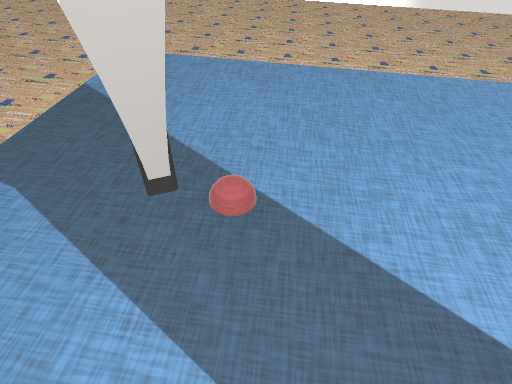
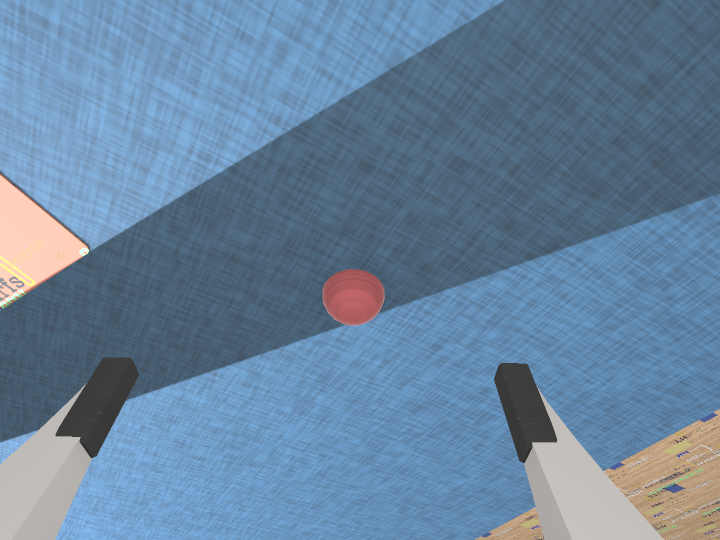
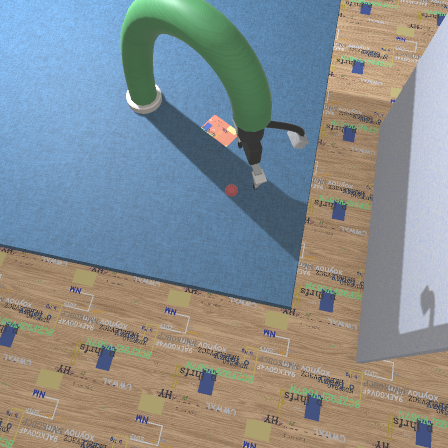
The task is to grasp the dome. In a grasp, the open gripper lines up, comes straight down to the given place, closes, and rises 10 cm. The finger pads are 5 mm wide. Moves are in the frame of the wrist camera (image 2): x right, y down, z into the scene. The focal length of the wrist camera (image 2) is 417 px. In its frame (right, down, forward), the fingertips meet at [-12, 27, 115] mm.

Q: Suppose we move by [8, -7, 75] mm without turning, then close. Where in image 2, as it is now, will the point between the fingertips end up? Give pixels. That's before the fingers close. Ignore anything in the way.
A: [351, 314]

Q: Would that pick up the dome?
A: No
